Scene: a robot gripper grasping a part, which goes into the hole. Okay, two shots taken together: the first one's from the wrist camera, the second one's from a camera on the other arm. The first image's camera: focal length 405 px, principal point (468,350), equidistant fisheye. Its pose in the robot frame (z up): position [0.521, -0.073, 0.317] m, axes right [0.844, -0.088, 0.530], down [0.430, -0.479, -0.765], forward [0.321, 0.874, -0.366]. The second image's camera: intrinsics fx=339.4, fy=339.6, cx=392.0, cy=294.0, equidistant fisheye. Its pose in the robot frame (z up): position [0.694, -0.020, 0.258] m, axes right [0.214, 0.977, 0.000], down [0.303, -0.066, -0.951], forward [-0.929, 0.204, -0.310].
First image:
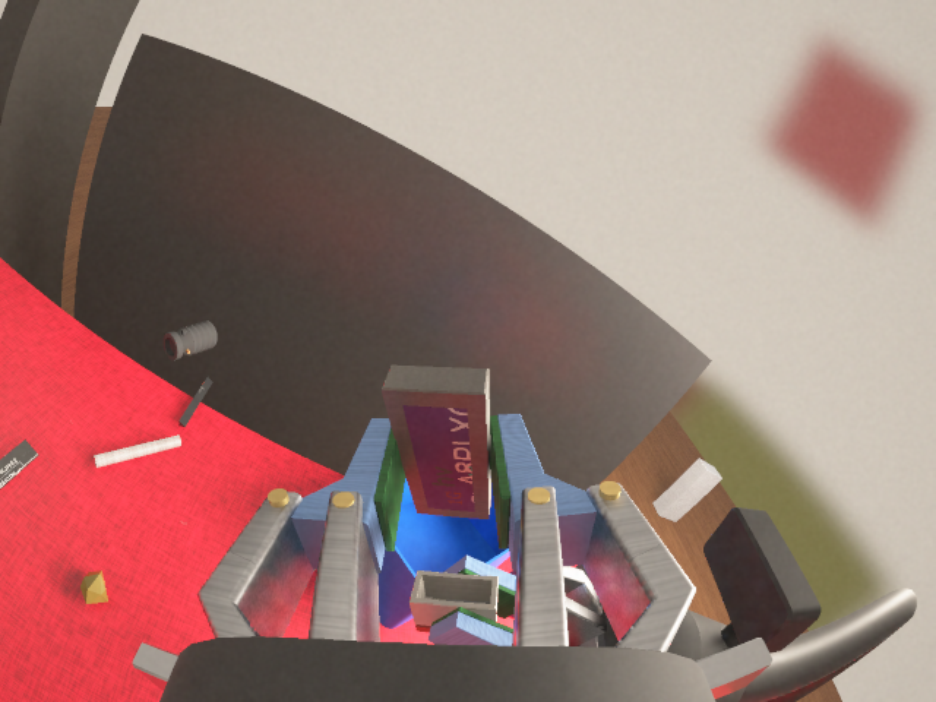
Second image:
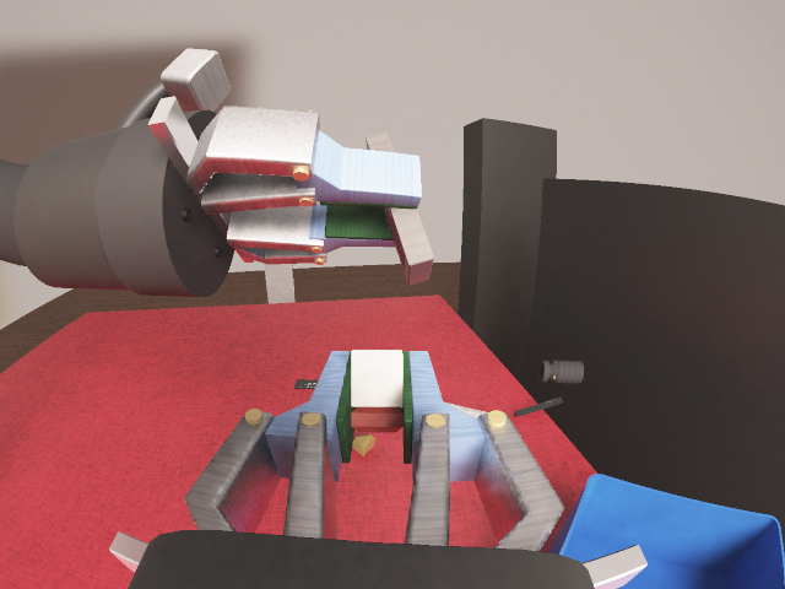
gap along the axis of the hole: 28.9 mm
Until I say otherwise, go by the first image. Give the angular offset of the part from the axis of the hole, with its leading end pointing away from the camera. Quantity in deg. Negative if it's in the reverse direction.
16
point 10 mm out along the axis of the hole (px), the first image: (453,573)
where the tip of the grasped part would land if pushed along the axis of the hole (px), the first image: (458,558)
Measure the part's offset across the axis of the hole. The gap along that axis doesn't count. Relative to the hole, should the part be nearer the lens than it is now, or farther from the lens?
Nearer
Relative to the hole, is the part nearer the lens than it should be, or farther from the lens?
Farther
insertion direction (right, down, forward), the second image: [0.01, 0.96, -0.27]
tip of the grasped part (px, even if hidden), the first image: (454,506)
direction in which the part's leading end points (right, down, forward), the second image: [0.28, 0.92, -0.26]
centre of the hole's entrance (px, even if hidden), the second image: (379,354)
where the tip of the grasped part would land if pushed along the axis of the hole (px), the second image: (422,354)
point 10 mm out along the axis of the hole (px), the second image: (379,325)
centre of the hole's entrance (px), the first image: (454,589)
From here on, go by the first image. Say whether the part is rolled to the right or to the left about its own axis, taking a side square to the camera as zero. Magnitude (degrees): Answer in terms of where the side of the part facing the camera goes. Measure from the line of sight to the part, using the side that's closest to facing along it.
left, 15 degrees
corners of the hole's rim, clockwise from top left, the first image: (421,574), (492,579), (490,603), (416,597)
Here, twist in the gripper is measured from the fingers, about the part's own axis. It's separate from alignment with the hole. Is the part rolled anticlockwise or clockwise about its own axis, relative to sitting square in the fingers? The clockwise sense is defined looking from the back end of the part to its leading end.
clockwise
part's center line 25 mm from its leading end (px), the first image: (447,463)
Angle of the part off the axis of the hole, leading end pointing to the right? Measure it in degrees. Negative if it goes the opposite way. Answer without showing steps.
3
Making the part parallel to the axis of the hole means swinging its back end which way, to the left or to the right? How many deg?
right, 3 degrees
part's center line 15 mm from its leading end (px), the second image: (408,237)
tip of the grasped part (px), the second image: (420,273)
